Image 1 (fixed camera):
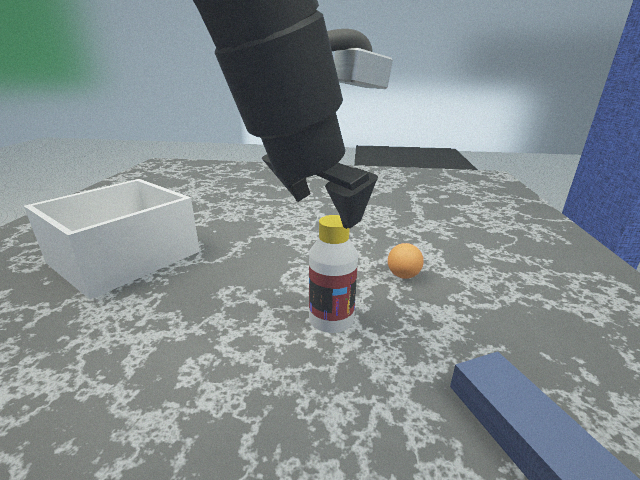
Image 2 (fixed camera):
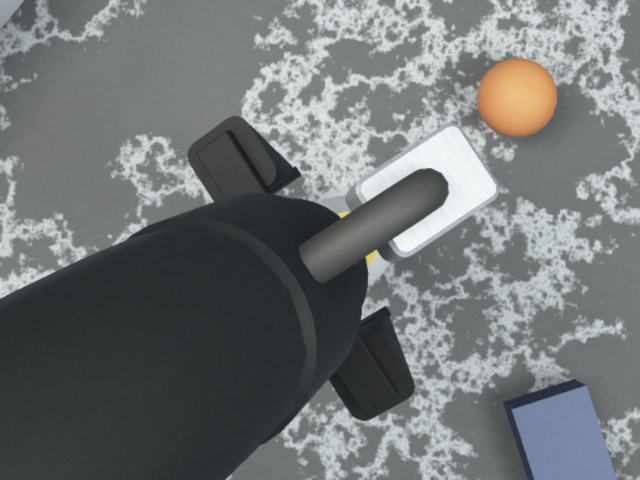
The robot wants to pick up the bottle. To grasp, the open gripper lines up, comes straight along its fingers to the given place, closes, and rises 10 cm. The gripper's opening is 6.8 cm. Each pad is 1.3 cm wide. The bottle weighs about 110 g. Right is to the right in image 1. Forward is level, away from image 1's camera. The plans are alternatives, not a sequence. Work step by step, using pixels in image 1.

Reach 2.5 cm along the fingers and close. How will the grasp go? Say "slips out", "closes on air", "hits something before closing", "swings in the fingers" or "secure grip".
Open fingertips: [312, 219] and [356, 245]
Their height above the table: 9.9 cm
Way in: clear.
The fingers overlap it by 1.4 cm from their tips.
Width at the pads: 2.7 cm
Once gripped, the pads press on it head-on.
Weight: about 110 g
Center of mass: [332, 279]
The pads can hold that.
Answer: secure grip

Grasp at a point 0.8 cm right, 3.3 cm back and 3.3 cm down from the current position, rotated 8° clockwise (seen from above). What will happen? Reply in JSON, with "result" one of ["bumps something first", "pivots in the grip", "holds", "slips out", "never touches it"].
Open fingertips: [316, 244] and [356, 280]
Their height above the table: 9.0 cm
Way in: a finger hits the bottle at [319, 230].
Answer: {"result": "bumps something first"}
